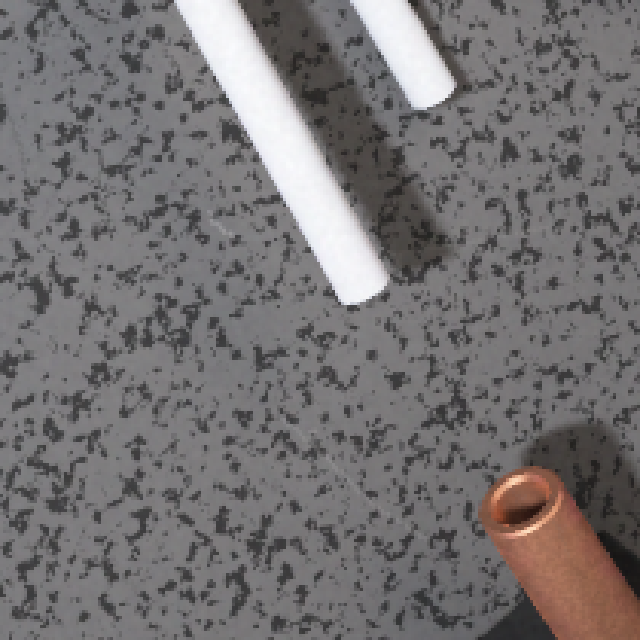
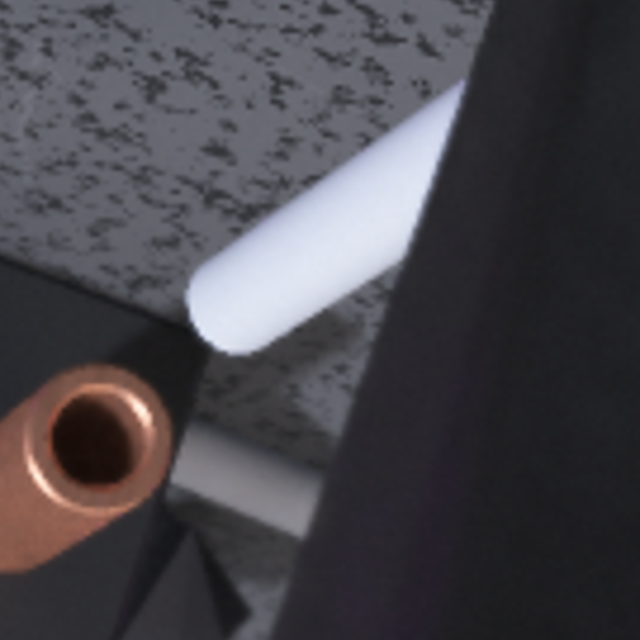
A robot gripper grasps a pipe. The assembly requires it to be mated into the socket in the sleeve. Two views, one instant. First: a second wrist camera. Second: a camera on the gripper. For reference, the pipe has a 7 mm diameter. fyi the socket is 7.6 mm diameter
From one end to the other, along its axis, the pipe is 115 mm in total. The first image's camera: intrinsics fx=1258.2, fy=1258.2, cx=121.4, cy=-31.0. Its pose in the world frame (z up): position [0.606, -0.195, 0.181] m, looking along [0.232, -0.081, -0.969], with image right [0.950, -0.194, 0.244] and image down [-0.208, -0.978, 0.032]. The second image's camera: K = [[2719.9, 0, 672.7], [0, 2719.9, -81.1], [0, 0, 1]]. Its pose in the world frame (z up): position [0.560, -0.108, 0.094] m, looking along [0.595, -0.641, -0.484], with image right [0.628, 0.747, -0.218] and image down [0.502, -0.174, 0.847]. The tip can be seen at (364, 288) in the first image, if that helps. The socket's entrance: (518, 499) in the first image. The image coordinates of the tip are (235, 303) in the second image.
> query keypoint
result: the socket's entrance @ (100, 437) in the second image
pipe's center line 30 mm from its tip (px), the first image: (252, 86)
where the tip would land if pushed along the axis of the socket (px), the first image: (504, 500)
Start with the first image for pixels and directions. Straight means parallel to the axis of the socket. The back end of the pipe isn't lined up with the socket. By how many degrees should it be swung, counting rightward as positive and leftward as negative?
-4°
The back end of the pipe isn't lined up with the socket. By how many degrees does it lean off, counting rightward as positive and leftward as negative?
+4°
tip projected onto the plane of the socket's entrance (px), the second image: (90, 412)
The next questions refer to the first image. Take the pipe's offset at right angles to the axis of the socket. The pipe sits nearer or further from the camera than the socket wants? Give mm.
Further, 1.2 mm.
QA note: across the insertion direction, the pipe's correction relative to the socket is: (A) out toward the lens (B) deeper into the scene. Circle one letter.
A
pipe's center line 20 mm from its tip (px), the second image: (372, 211)
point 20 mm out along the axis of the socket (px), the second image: (175, 383)
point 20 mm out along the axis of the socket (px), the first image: (442, 383)
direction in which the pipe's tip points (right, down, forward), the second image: [-0.55, 0.39, 0.74]
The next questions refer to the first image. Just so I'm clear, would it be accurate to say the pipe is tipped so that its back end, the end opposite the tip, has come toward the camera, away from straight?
No
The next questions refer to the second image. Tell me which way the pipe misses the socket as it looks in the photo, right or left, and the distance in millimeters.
Left, 1.0 millimeters
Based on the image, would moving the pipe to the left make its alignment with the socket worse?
Yes
